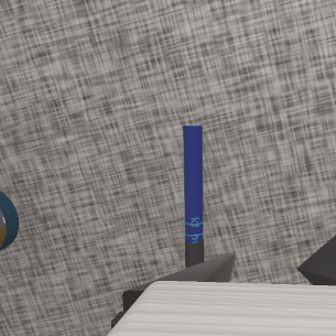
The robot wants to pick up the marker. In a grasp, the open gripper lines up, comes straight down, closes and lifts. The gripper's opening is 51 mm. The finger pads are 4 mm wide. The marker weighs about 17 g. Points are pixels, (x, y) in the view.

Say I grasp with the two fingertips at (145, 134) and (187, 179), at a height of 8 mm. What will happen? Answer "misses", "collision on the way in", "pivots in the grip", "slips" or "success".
collision on the way in
